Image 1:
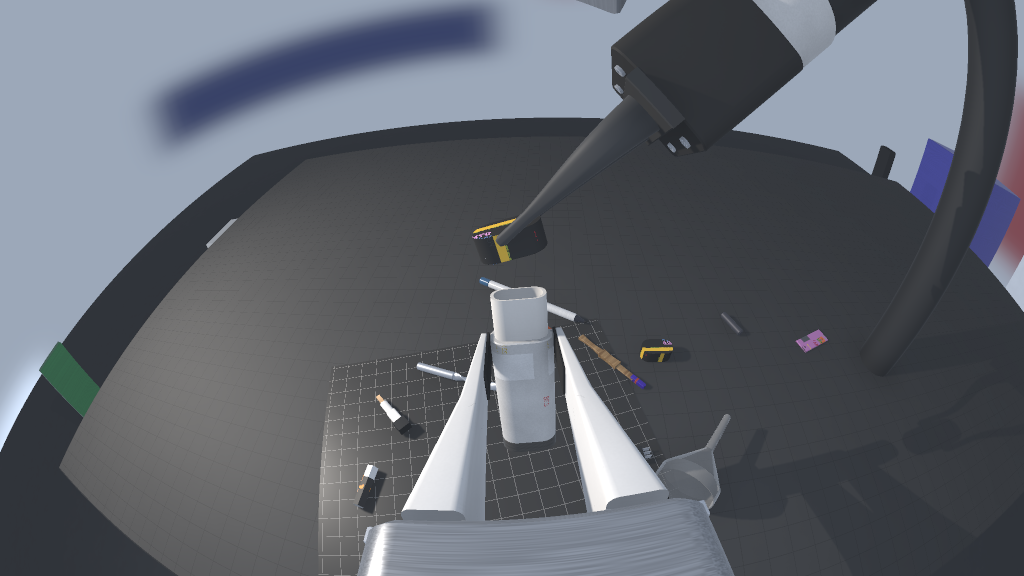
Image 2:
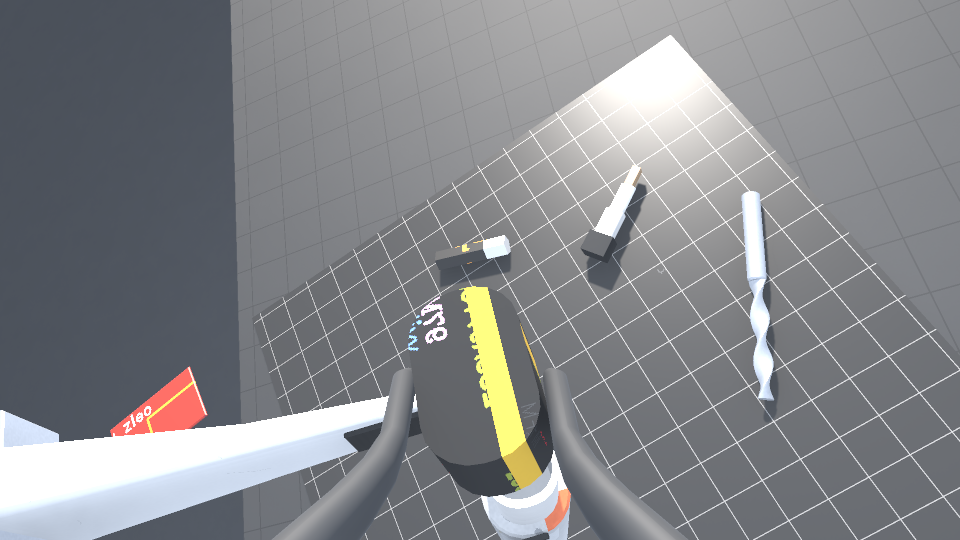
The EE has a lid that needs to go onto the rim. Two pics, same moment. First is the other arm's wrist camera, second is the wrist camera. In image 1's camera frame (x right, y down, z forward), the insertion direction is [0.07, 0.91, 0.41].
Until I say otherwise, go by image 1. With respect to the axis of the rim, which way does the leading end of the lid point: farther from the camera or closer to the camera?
farther
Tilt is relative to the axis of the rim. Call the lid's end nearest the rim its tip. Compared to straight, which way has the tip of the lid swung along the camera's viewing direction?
Away from the camera
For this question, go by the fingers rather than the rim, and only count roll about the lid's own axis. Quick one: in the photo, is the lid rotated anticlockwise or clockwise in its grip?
It's rotated anticlockwise in its grip.
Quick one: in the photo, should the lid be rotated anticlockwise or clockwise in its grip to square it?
It should be rotated clockwise in its grip.
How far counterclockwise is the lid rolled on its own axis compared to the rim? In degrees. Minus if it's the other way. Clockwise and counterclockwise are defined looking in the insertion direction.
-3
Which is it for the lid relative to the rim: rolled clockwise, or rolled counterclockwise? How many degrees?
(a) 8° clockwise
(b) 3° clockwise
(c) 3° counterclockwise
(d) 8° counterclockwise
b
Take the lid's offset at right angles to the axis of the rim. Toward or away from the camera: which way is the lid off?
Toward the camera
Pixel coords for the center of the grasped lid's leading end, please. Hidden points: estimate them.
(514, 251)
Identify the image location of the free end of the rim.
(518, 293)
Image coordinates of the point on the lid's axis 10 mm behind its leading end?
(508, 231)
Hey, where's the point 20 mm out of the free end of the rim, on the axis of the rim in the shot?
(515, 255)
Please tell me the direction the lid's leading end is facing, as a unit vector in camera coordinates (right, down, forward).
[0.27, 0.83, 0.49]
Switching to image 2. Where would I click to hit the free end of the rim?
(510, 437)
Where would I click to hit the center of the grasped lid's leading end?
(490, 405)
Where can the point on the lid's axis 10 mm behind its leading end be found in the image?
(475, 378)
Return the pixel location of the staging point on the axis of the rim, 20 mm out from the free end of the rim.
(503, 408)
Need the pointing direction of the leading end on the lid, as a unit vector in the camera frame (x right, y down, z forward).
[0.25, 0.59, 0.76]
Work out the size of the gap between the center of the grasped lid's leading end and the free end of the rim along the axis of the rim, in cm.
2.28 cm
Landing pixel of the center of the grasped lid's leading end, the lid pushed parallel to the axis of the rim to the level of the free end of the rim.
(500, 438)
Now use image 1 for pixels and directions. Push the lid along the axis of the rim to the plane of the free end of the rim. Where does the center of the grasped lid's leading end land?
(517, 295)
